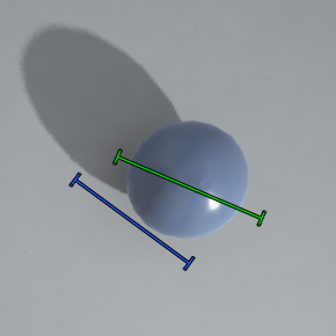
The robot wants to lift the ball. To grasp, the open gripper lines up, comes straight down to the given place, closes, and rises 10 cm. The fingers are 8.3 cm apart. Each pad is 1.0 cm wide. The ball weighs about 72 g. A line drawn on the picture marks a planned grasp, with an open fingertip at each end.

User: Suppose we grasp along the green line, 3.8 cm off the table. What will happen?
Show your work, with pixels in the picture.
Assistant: Open fingertips: (117, 156) and (261, 218)
Way in: clear.
The fingers overlap it by 2.4 cm from their tips.
Width at the pads: 5.9 cm
Once gripped, the pads press on it about 10° from head-on.
Weight: about 72 g
Center of mass: (185, 180), 0.3 cm horizontally from the middle of where it's gripped
The pads can hold that.
Answer: It's held firmly, and lifts cleanly.
